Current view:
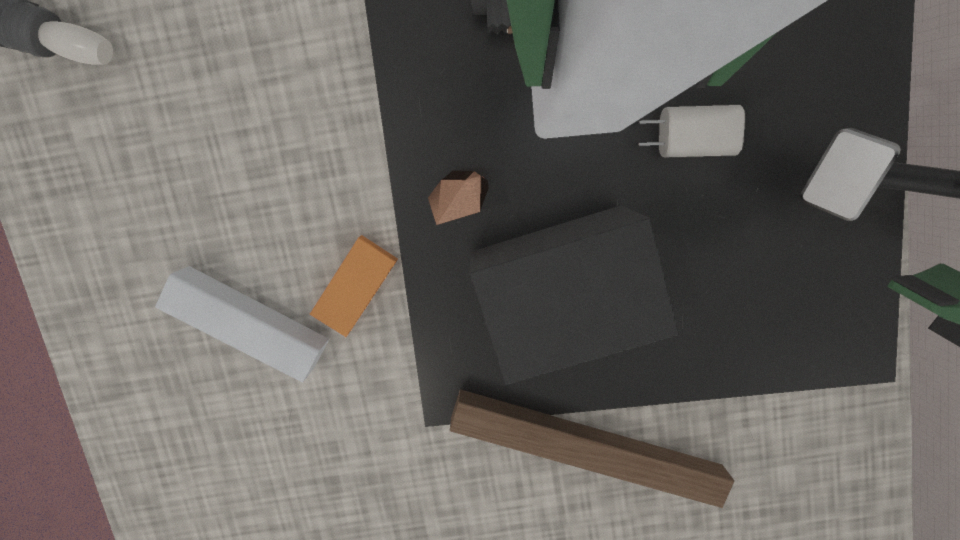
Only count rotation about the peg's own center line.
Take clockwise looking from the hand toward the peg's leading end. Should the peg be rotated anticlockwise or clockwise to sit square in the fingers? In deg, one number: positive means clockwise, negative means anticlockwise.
5

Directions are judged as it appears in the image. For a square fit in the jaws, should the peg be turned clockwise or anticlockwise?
clockwise

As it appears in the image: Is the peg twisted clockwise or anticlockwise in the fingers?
anticlockwise

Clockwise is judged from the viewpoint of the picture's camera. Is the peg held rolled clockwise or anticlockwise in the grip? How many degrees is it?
anticlockwise, 5 deg
